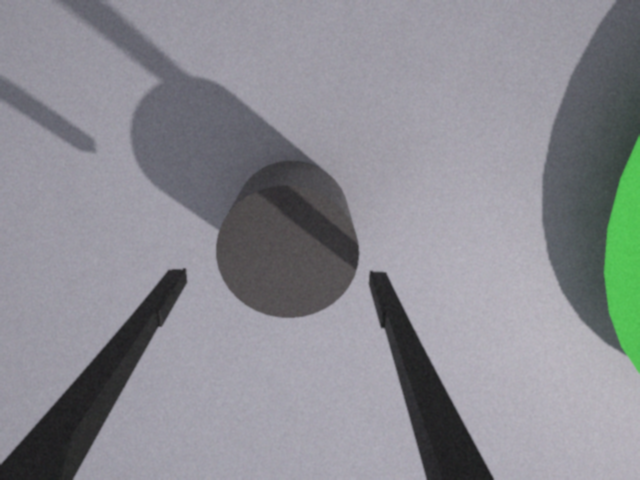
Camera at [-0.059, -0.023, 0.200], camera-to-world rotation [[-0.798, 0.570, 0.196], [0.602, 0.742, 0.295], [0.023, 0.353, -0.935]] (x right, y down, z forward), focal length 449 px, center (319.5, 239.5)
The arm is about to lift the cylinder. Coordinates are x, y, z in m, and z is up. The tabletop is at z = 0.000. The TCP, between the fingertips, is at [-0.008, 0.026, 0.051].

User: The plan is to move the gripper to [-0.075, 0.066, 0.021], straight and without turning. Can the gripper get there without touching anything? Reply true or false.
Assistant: false

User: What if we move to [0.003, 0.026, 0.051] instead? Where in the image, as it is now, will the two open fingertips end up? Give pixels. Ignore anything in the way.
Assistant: [165, 291] and [344, 293]

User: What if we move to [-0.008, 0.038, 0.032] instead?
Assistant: [219, 276] and [380, 278]

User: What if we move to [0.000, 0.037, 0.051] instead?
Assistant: [191, 308] and [367, 310]

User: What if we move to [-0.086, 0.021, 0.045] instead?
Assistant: [354, 128] and [547, 132]

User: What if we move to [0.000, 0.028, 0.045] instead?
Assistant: [180, 282] and [353, 284]

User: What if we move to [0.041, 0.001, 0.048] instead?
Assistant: [47, 294] and [225, 296]

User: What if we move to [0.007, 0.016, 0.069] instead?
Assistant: [117, 301] and [320, 303]
